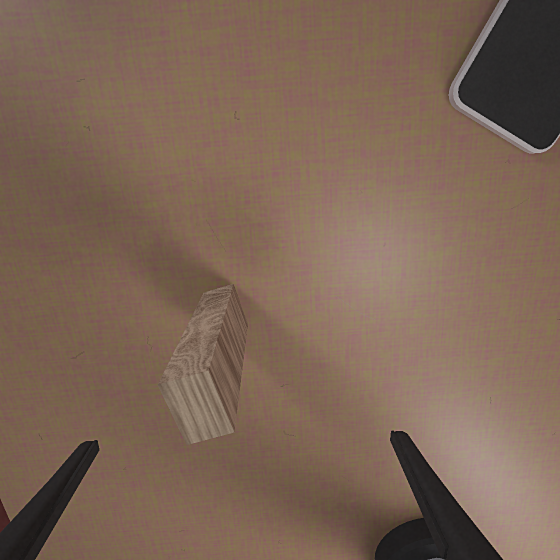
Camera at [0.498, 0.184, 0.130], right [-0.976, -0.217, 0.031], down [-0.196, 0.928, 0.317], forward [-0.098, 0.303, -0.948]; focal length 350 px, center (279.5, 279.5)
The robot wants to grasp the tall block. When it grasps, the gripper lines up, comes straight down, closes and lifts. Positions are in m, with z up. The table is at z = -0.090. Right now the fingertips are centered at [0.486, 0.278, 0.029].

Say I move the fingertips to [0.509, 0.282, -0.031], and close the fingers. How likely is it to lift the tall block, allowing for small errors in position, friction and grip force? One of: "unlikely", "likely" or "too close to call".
likely

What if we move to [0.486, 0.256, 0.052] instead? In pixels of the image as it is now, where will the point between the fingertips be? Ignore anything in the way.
[255, 440]

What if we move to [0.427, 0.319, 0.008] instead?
[356, 495]
